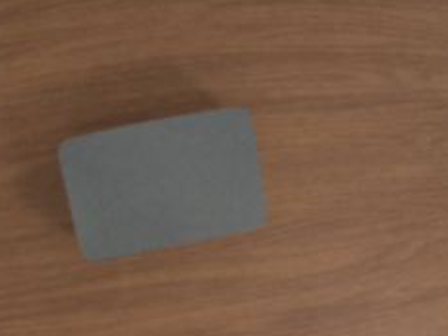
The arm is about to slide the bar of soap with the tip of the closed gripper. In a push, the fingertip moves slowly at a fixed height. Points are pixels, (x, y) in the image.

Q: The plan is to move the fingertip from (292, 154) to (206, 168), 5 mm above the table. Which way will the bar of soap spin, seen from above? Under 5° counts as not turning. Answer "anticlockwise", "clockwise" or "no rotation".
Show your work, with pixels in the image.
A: In the image, it goes mostly left.
The center of mass is at (163, 180).
The push's line passes through the center of mass.
Pushing left, through the center of mass, slides it with almost no turn.
Answer: no rotation
